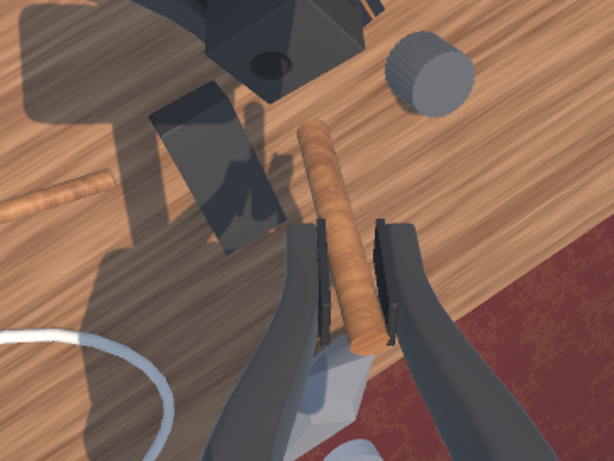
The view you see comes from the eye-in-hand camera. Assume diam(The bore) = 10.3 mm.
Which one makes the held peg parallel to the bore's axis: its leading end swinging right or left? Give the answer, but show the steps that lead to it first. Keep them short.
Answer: Leading end at [312, 131]
50 mm back along its center line: [354, 288]
If it were straight, that would be at [322, 304]
The difference has a component of 32.3 px right
At about 4.54 px/mm, that's 32.3 / 4.54 = 7.1 mm
Its rear end leans asin(7.1 / 50) = 8° that way, so its leading end points left
Answer: Right

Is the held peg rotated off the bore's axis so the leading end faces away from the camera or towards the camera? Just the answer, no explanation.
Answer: Away

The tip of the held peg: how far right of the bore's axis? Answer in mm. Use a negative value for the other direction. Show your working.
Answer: Leading end at [312, 131], bore at [271, 67]
Gap along the axis ≈ 7.4 mm
Pushed straight in, it lands at [311, 110]
Its miss has a component of 38.2 px right
Scale that way ≈ 3.82 px/mm
Offset = 38.2 / 3.82 = 10.0 mm
Answer: 10.0

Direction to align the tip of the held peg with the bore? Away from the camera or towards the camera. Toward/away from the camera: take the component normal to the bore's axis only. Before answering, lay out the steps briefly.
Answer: Leading end at [312, 131], bore at [271, 67]
Gap along the axis ≈ 7.4 mm
Pushed straight in, it lands at [311, 110]
Its miss has a component of 44.3 px away from the camera
Scale that way ≈ 2.59 px/mm
Offset = 44.3 / 2.59 = 17.1 mm
Answer: Towards
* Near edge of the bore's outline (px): [270, 53]
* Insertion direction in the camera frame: [-0.01, -0.75, 0.66]
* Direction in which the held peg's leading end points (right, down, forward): [-0.15, -0.66, 0.74]
